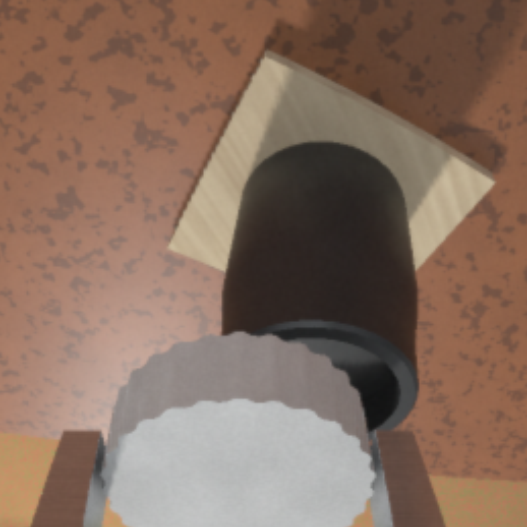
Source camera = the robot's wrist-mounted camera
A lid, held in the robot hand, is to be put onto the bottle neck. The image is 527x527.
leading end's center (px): (238, 429)
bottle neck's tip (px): (315, 396)
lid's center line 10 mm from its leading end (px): (238, 467)
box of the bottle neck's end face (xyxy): [217, 327, 415, 448]
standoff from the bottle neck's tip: 11.3 mm
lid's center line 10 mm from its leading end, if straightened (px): (232, 470)
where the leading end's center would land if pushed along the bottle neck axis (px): (244, 387)

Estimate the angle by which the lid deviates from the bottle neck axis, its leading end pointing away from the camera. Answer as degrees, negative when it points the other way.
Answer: 8

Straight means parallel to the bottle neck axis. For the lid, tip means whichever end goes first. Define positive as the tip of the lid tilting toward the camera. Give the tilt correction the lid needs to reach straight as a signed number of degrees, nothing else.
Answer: 8

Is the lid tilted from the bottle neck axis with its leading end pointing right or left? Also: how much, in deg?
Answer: 7° left

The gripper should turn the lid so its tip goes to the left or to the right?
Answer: So the tip goes to the right.
